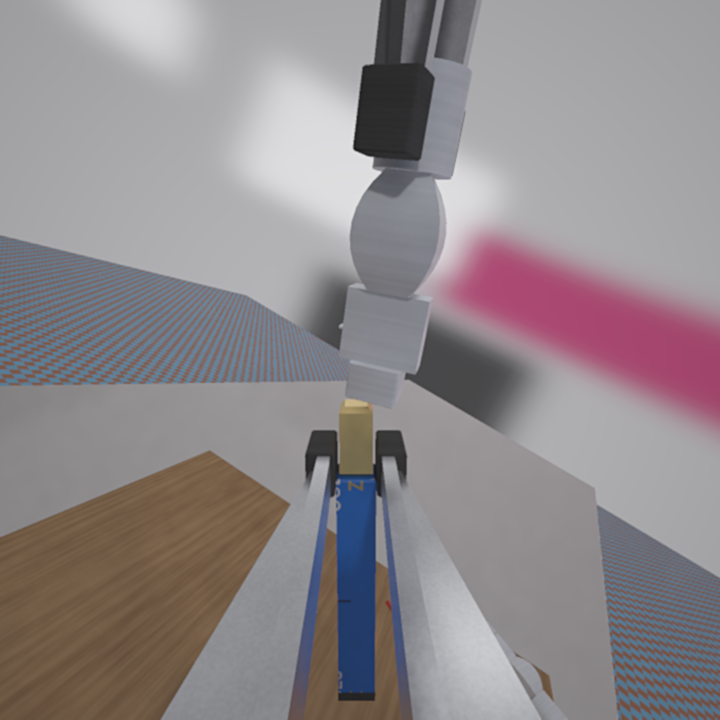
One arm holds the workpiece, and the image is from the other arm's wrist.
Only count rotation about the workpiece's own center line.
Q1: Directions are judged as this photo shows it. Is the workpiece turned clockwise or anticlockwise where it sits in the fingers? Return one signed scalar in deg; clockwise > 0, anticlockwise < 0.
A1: -13

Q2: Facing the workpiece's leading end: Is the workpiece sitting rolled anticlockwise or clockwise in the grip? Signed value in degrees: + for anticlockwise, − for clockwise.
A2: -13

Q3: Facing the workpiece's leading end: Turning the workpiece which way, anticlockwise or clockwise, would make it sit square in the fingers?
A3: anticlockwise
